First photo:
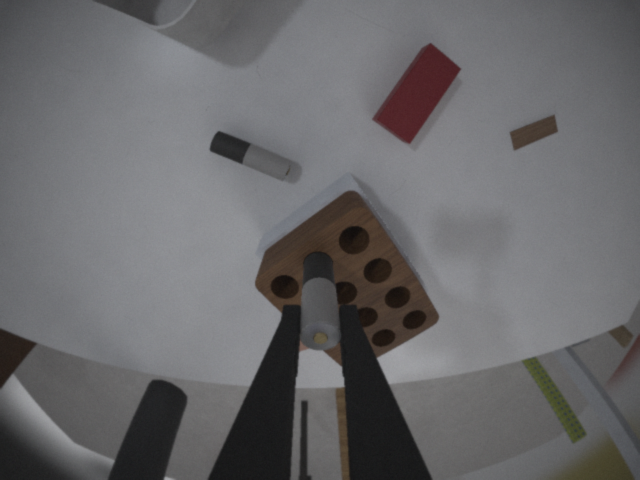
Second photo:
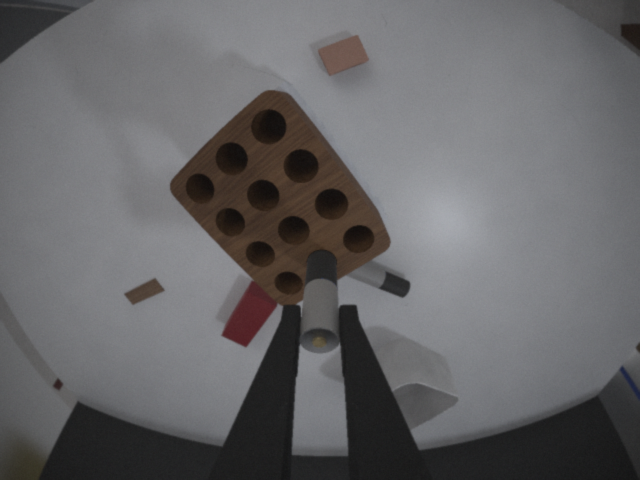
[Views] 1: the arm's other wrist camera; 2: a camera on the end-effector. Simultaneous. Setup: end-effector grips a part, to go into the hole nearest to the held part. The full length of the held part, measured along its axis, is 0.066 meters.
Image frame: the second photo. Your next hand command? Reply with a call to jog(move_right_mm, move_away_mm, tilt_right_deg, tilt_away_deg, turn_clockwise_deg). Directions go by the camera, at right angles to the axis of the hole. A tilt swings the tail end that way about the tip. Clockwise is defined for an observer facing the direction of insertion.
jog(0.0, 0.0, 0, 0, 0)
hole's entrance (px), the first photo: [318, 264]
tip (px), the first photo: [318, 265]
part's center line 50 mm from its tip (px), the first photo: [319, 315]
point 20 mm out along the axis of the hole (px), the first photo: [318, 282]
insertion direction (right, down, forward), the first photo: [-0.02, -0.41, 0.91]
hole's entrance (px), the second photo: [321, 262]
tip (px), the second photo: [321, 262]
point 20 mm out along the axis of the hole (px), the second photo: [321, 281]
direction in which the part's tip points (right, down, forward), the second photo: [0.02, -0.47, 0.88]
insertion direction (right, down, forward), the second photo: [0.02, -0.47, 0.88]
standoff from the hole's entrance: 0.2 mm
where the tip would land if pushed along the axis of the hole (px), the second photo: [321, 262]
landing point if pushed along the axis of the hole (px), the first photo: [318, 265]
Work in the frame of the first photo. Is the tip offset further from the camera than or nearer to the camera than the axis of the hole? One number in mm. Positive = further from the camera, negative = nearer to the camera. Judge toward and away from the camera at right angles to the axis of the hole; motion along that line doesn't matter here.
0.0
